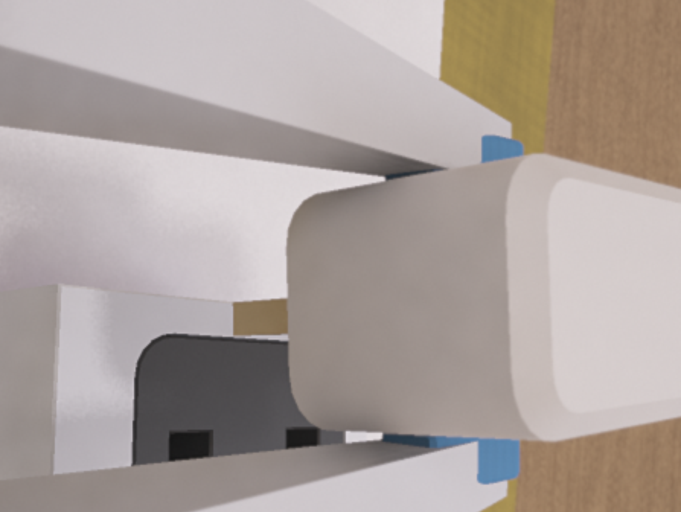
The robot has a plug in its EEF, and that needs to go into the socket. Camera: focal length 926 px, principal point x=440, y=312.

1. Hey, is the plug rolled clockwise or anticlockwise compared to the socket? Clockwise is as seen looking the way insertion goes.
anticlockwise

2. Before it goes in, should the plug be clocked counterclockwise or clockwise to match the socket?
clockwise

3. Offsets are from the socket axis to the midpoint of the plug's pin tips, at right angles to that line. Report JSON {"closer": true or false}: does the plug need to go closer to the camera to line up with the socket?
{"closer": false}

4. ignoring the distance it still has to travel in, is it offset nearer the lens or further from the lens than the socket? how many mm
nearer the lens, 10.1 mm

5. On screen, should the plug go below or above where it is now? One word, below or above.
below
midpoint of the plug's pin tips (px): x=317, y=319
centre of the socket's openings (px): x=250, y=446
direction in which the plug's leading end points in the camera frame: [-0.78, 0.05, 0.62]
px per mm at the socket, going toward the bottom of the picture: 6.5
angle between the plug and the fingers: 91 degrees
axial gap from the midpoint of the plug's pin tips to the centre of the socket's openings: 25.1 mm
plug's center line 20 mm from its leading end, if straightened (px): x=435, y=311
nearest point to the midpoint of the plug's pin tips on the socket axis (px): x=369, y=453
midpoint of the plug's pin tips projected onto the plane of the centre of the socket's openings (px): x=198, y=327
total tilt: 0 degrees
